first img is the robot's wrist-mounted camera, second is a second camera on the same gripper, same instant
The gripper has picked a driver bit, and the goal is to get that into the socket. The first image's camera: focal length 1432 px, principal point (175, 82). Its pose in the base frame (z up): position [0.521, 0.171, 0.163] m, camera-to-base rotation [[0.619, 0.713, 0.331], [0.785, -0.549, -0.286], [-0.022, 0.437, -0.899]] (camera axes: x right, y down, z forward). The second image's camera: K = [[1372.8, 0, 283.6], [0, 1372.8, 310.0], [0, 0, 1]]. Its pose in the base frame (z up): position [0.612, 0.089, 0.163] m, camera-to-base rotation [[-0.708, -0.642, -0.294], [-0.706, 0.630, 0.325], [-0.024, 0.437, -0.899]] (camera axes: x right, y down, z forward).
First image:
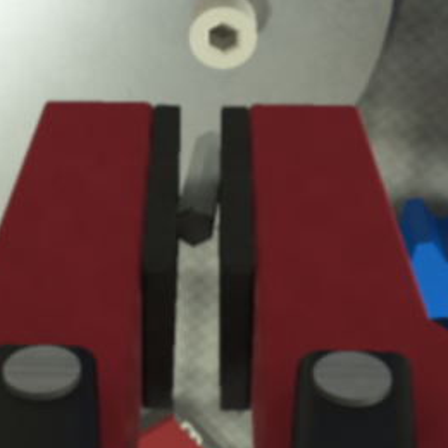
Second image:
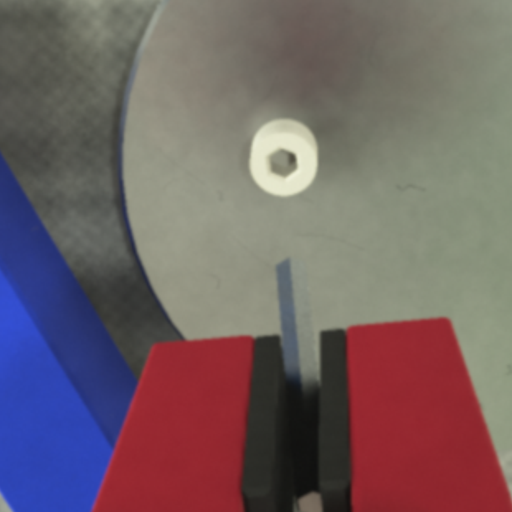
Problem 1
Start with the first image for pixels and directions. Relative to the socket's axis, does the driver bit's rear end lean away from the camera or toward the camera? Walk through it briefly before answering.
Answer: If it were straight, the driver bit would be seen about 28° from end-on
It's seen about 12° from end-on
Its rear end leans 28 - 12 = 16° toward the camera, so its tip points away from the camera
Answer: toward
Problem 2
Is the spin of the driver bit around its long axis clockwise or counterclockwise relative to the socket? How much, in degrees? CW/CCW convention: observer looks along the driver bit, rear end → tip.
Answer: clockwise, 1°
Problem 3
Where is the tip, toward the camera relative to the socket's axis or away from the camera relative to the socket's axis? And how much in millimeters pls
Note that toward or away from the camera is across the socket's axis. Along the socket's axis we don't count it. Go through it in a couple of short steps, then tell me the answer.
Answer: The first image: tip at (211, 146), socket at (222, 38)
The second image: tip at (291, 268), socket at (283, 164)
Let g be the gap along the axis, d the offset away from the first image's camera, and s the offset to the right in the first image
s ≈ -1.3 mm
In the first image it looks 10.6 mm out along the axis: 0.41 g + 0.91 d + 0.01 s = 10.6
In the second image it looks 10.2 mm out along the axis: 0.34 g - 0.92 d + 0.19 s = 10.2
Solving: g = 28.1 mm, d = -1.0 mm
Answer: toward, 1.0 mm
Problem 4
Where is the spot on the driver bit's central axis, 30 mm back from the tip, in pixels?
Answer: (194, 226)
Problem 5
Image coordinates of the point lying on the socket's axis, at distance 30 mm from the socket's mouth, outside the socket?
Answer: (225, 163)
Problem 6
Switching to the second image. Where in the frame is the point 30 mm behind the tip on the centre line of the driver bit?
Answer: (313, 501)
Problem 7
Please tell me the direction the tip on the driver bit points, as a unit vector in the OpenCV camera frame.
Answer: [-0.06, -0.67, 0.74]
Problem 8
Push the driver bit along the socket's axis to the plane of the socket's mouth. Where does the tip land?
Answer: (295, 170)
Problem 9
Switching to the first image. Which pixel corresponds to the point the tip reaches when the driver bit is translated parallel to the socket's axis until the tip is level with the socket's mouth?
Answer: (211, 30)
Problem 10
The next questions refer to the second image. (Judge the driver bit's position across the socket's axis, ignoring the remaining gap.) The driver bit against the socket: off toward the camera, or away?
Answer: away
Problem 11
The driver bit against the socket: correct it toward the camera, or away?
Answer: toward the camera
